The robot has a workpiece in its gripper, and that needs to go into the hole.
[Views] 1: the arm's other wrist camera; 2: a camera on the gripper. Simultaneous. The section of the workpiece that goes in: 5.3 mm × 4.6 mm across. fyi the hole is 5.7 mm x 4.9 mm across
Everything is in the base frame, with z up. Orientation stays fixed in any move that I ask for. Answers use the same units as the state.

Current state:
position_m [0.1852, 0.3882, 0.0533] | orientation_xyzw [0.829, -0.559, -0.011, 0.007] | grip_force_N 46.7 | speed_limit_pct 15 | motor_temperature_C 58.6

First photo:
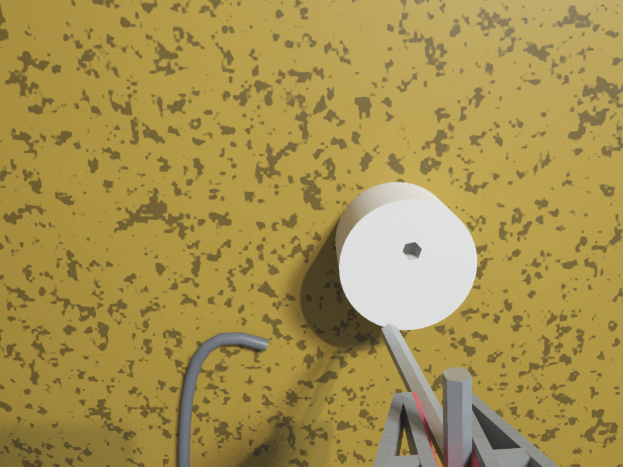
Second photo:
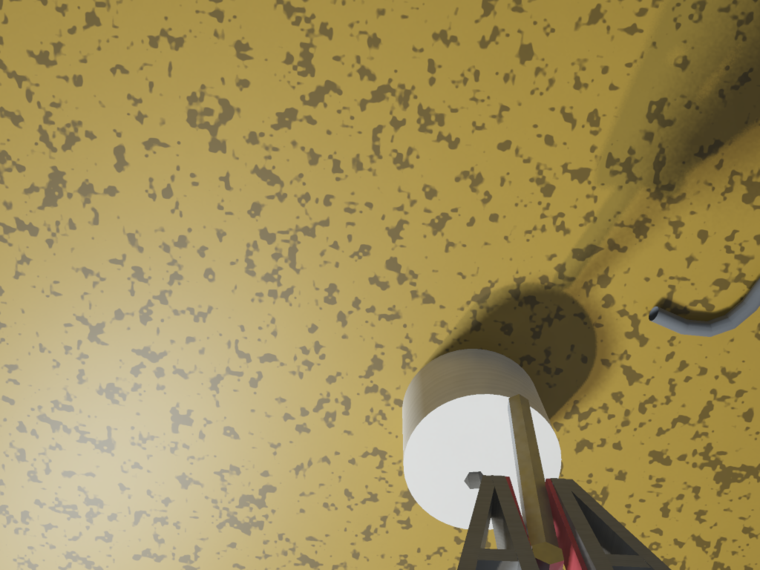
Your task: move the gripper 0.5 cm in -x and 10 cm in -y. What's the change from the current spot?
[-0.0050, -0.1000, 0.0000]

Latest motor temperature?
58.6 C
